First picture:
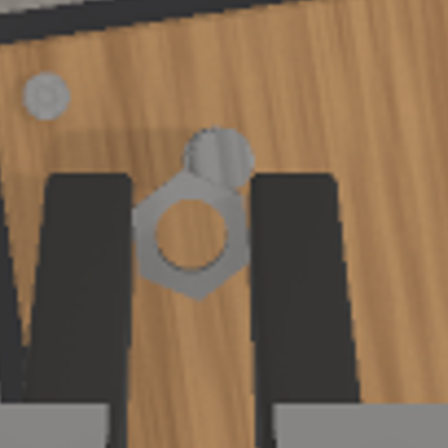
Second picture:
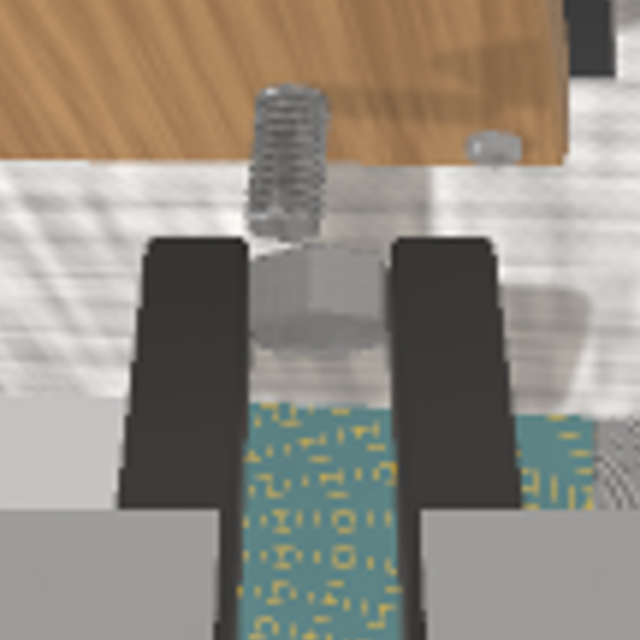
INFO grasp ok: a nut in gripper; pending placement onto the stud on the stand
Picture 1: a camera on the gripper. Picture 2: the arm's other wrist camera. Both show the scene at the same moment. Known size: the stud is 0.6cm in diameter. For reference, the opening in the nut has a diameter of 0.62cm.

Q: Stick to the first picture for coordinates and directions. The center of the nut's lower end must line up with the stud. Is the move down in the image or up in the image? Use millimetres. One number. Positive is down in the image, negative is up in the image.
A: -6.1

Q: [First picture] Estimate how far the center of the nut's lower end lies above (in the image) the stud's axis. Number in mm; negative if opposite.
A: -6.1
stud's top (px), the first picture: [222, 160]
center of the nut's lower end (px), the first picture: [191, 232]
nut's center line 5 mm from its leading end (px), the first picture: [191, 235]
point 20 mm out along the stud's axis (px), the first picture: [245, 165]
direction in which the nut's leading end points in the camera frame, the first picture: [0.00, 0.03, 1.00]
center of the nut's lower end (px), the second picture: [320, 267]
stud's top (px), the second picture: [282, 229]
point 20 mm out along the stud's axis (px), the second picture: [259, 488]
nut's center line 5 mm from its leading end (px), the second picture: [320, 333]
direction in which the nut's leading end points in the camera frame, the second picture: [0.00, -0.91, 0.41]
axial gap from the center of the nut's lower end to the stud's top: 5.0 mm
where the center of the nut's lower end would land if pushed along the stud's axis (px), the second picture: [325, 202]
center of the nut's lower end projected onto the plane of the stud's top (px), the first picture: [186, 229]

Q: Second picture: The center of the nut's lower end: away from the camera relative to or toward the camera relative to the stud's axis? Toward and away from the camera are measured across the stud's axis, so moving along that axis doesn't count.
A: toward

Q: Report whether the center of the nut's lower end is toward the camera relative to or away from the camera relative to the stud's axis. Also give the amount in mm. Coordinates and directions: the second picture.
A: toward, 6.3 mm
